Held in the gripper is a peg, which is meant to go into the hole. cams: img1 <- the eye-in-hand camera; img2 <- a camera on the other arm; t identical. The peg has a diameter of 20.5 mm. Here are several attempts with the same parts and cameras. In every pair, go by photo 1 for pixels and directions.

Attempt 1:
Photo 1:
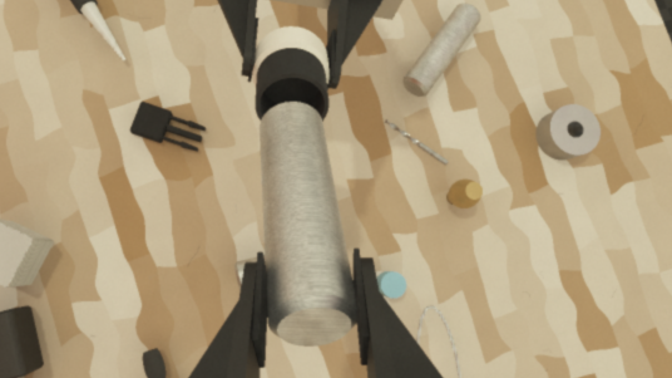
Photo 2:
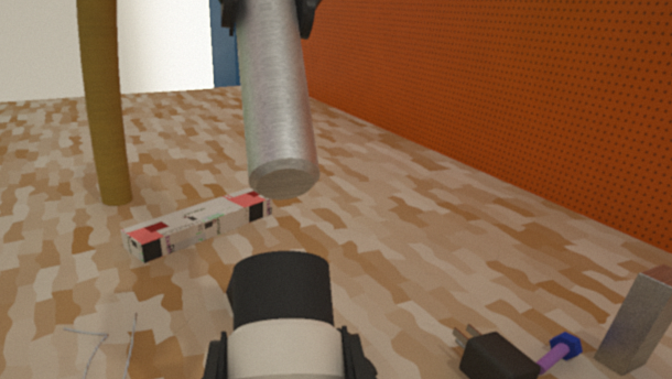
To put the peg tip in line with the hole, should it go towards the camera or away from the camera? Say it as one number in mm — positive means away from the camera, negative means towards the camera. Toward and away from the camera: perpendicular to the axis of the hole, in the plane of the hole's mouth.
8.7
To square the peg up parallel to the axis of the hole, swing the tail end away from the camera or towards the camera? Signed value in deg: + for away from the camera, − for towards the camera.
0
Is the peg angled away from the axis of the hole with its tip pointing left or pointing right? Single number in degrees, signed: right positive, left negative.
-3
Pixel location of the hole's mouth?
(292, 105)

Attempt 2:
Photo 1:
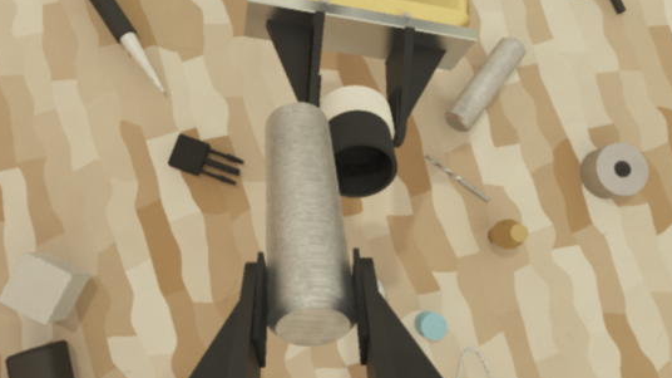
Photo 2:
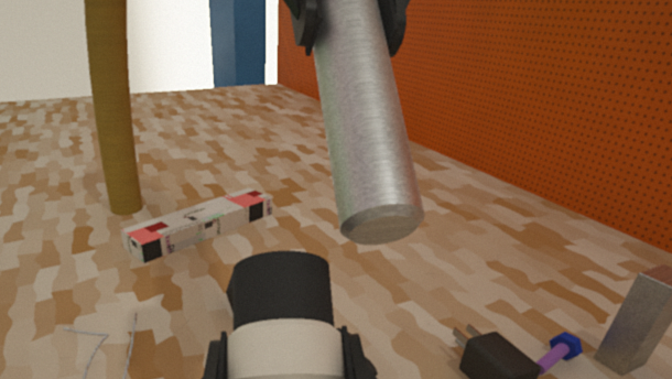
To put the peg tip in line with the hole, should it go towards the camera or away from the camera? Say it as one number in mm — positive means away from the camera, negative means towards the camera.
24.2
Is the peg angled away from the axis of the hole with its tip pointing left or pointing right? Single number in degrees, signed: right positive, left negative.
-3
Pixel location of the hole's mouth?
(358, 171)

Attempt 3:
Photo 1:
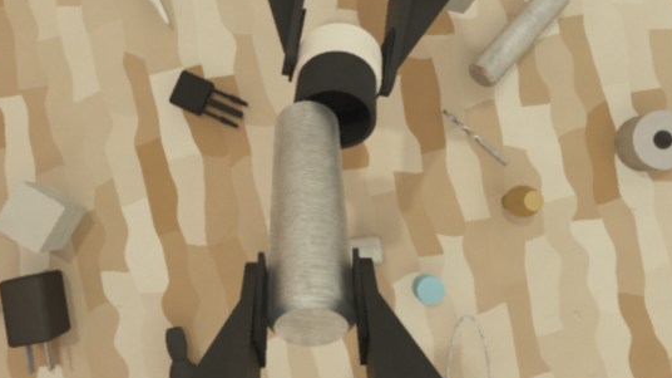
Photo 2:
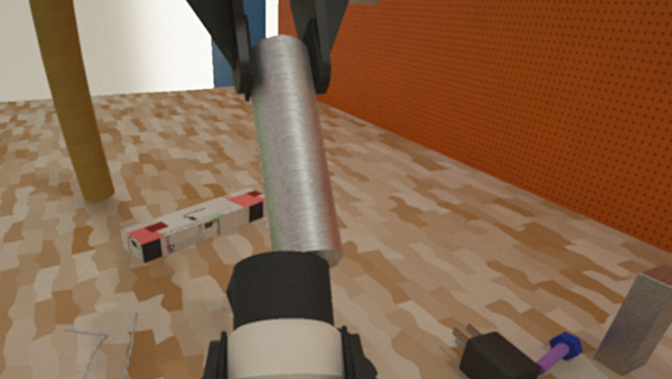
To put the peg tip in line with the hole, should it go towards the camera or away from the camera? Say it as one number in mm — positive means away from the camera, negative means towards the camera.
-1.7
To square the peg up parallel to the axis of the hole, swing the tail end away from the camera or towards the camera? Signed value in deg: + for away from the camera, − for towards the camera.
6
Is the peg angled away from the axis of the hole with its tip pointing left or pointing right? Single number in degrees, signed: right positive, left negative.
-6
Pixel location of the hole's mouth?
(333, 119)

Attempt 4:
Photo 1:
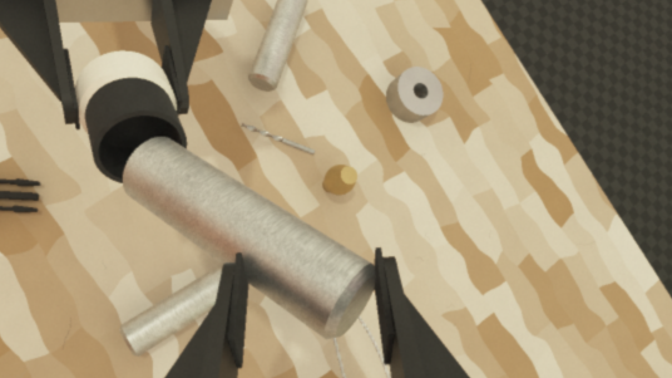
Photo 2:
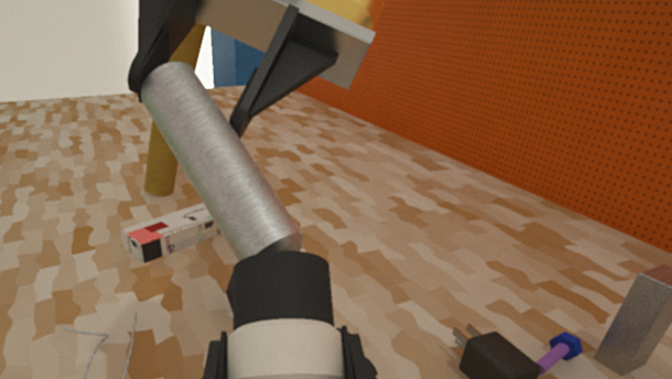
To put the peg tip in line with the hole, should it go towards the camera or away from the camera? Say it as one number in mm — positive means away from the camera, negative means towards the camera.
-2.9
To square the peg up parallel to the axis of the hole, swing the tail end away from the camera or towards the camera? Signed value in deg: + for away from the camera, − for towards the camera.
-2
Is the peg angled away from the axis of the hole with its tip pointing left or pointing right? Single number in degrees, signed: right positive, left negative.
-29
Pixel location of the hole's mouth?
(141, 149)
